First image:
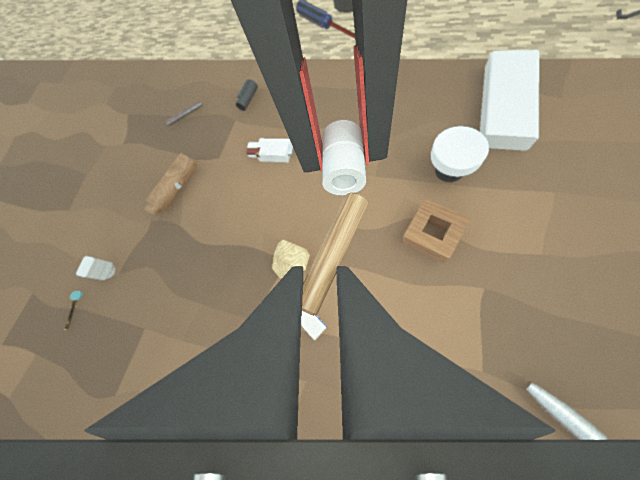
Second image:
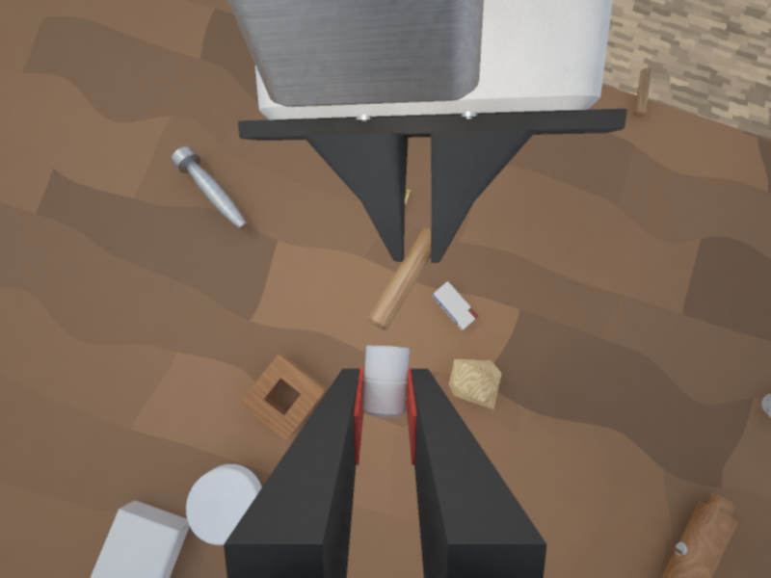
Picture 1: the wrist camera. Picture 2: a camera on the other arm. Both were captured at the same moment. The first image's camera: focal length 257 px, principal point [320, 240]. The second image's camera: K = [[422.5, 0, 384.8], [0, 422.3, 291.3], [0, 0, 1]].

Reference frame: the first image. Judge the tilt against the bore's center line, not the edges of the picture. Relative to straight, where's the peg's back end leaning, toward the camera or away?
It's leaning away from the camera.
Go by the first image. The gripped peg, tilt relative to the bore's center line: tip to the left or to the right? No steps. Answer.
Right
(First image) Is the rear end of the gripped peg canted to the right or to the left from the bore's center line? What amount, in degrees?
Left, 27°
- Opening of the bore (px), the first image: [344, 182]
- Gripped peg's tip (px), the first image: [358, 197]
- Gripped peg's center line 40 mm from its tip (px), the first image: [307, 305]
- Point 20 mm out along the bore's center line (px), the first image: [346, 232]
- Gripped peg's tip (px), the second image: [376, 325]
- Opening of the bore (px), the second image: [387, 347]
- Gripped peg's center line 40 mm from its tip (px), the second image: [430, 236]
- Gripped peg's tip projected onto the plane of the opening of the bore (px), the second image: [375, 346]
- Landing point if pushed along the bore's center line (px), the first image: [356, 179]
